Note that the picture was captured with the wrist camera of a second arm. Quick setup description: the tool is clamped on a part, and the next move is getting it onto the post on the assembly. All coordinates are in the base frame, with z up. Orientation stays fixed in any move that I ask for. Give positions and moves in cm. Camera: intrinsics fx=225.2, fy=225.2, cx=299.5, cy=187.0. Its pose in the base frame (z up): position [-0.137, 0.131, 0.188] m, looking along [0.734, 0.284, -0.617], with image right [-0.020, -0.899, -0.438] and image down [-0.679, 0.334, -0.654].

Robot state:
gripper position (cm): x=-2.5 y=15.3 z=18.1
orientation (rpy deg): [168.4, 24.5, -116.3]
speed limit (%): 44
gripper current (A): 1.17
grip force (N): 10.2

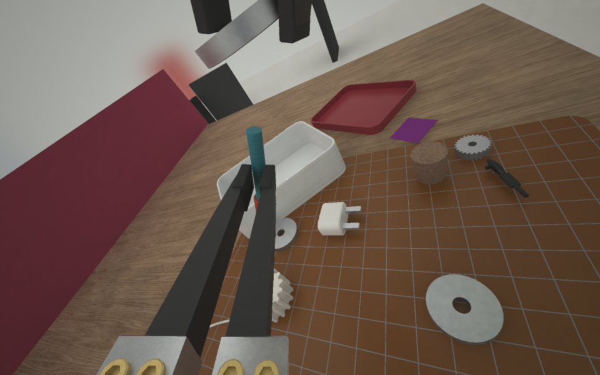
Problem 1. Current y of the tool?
15.3

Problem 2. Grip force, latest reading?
10.2 N

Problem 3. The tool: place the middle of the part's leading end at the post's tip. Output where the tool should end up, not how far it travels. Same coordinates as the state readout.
x=-3.2 y=17.3 z=14.6
